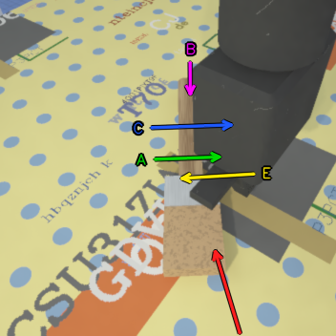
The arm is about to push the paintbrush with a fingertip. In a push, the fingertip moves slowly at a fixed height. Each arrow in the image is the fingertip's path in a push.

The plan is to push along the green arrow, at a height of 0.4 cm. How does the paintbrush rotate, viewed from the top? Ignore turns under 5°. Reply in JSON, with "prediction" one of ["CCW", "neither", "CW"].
{"prediction": "CW"}
